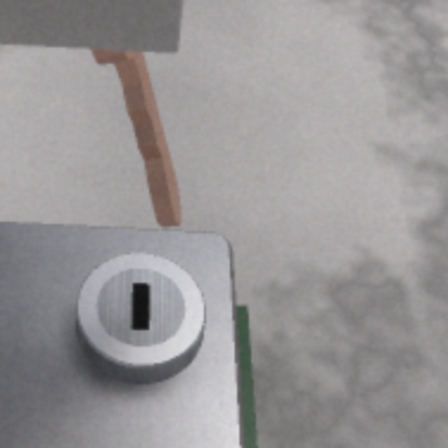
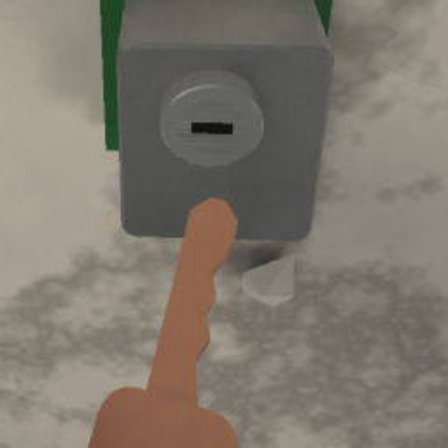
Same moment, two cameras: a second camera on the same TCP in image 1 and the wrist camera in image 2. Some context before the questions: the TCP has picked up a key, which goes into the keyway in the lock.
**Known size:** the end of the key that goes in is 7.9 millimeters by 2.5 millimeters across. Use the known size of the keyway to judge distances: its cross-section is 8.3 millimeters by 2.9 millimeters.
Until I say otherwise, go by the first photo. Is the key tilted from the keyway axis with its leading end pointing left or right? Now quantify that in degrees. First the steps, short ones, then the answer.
Leading end at [172, 220]
20 mm back along its center line: [139, 101]
If it were straight, that would be at [182, 123]
The difference has a component of 44.3 px left
At about 8.08 px/mm, that's 44.3 / 8.08 = 5.5 mm
Its rear end leans asin(5.5 / 20) = 16° that way, so its leading end points right
Final answer: Right, 16°
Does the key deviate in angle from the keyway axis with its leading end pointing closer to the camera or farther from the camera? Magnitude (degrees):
Closer, 13°
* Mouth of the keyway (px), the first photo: [140, 306]
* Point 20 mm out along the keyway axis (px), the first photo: [145, 231]
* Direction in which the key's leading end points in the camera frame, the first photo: [0.26, 0.83, 0.49]
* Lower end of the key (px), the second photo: [217, 202]
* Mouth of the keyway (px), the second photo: [212, 128]
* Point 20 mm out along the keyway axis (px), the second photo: [216, 205]
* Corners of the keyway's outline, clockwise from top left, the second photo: [191, 121], [233, 122], [232, 134], [190, 133]
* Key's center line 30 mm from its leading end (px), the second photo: [173, 406]
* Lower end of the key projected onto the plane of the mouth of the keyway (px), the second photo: [212, 113]
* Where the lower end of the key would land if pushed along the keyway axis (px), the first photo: [163, 307]
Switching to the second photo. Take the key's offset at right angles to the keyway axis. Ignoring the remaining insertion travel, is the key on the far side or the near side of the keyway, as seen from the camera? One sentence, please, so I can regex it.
It is on the near side.
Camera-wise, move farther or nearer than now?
Farther
